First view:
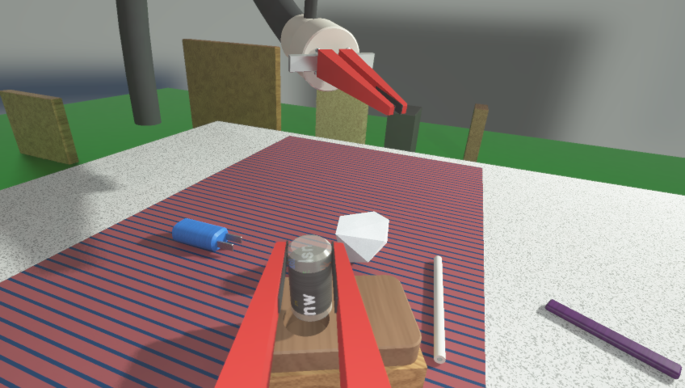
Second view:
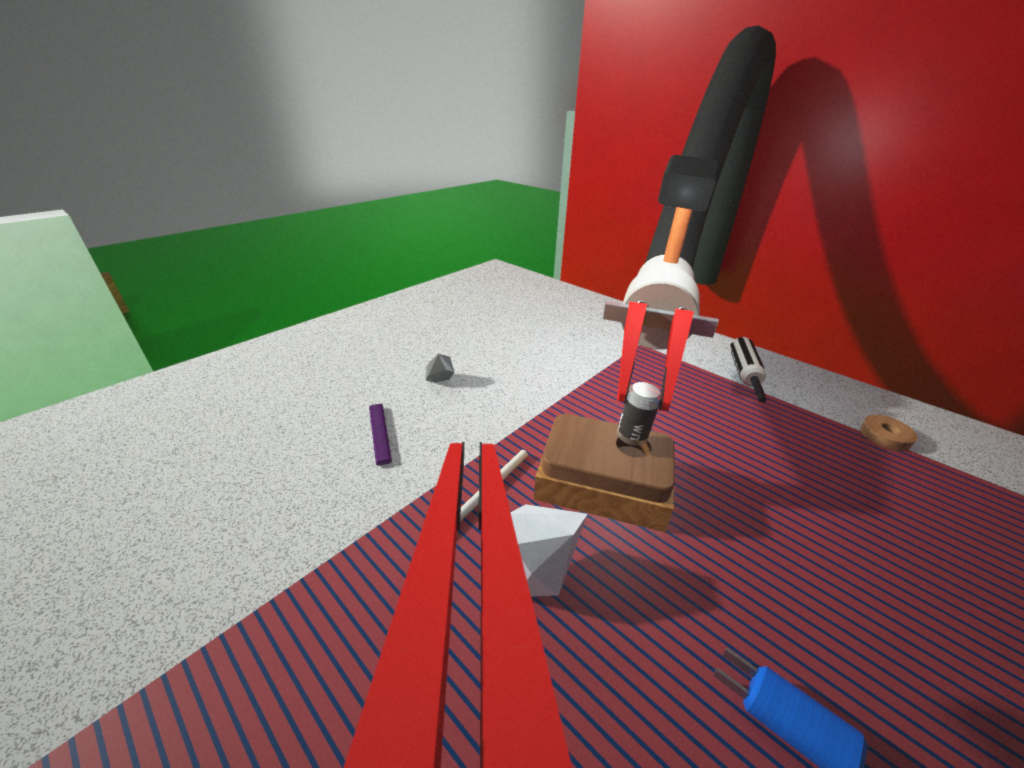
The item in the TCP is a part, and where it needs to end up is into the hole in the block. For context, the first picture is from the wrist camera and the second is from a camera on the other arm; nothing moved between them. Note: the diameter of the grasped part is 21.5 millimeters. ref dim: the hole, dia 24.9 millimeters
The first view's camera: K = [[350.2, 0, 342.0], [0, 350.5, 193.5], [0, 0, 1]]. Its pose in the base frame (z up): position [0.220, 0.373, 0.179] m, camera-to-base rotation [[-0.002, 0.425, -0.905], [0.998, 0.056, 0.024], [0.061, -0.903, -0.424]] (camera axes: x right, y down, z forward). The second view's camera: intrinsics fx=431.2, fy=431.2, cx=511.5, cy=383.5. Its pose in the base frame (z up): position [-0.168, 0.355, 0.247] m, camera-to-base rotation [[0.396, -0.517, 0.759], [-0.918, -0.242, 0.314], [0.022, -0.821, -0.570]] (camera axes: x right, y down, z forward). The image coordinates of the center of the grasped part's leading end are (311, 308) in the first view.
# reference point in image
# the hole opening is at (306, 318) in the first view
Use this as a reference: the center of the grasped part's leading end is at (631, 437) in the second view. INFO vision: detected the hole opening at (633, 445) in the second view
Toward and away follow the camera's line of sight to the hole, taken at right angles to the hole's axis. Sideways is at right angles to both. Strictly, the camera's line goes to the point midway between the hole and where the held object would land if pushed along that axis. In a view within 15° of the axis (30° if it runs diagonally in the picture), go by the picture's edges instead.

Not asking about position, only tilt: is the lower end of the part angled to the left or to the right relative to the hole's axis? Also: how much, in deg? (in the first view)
3 degrees right

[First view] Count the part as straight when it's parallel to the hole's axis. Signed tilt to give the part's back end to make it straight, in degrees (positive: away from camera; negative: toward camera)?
+2°

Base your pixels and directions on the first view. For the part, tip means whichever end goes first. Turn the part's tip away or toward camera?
toward
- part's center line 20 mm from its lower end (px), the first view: (310, 279)
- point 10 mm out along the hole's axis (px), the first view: (306, 303)
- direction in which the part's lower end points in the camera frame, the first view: [-0.01, 0.89, 0.46]
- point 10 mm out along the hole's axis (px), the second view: (636, 434)
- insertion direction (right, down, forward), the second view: [-0.02, 0.82, 0.57]
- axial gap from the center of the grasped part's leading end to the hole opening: 6.9 mm
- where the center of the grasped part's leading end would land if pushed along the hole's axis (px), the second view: (629, 444)
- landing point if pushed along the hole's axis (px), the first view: (311, 318)
